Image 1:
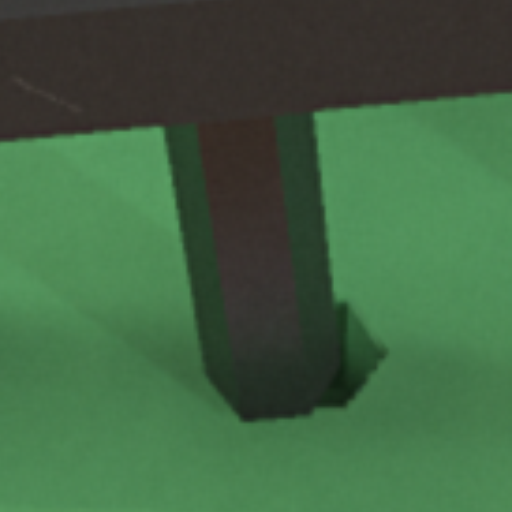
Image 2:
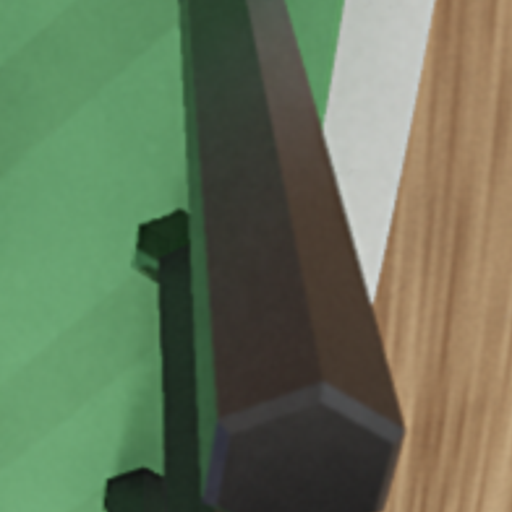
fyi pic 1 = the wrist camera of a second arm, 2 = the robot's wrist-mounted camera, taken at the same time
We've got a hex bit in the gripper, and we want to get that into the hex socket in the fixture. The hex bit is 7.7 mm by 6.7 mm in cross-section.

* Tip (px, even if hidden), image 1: (273, 373)
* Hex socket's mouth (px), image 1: (308, 349)
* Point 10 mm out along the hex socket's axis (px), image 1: (310, 245)
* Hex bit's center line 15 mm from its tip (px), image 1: (252, 219)
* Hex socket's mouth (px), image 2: (175, 250)
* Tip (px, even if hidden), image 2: (193, 271)
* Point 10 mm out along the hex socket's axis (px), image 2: (176, 307)
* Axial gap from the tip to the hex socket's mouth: 0.0 cm
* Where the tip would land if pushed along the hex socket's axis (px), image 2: (193, 269)
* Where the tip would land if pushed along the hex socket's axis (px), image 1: (273, 377)

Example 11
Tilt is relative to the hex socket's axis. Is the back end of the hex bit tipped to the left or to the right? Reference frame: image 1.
left

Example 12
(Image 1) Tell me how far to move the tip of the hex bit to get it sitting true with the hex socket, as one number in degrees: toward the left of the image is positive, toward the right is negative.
4°

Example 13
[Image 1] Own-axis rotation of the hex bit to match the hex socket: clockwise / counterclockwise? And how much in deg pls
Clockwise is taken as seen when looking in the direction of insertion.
6 degrees clockwise

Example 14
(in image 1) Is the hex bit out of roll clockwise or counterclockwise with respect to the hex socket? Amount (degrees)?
6 degrees counterclockwise

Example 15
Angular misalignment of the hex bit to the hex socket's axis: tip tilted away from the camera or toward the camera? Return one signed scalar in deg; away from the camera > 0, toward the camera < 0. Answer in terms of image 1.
1
